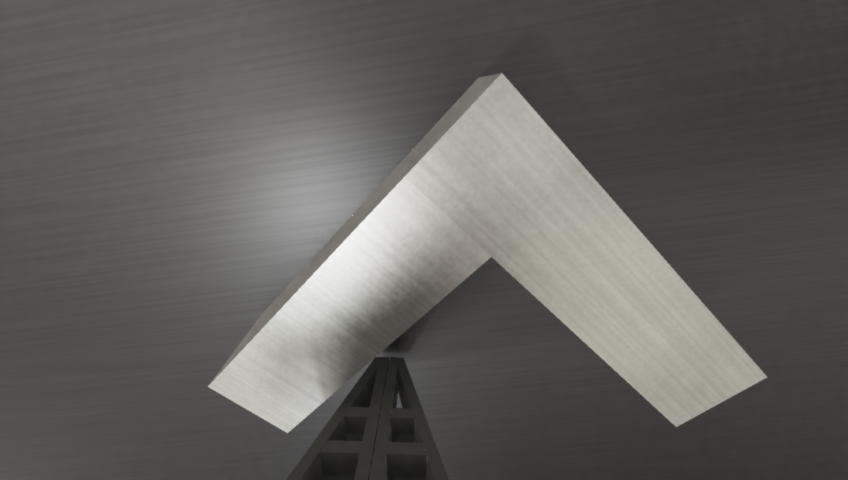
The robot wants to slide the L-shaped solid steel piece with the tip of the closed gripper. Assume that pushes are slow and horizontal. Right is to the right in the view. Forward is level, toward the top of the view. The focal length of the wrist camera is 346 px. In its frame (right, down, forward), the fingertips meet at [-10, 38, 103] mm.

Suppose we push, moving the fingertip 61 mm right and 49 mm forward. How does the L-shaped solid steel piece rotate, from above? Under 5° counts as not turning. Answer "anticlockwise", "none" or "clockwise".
anticlockwise
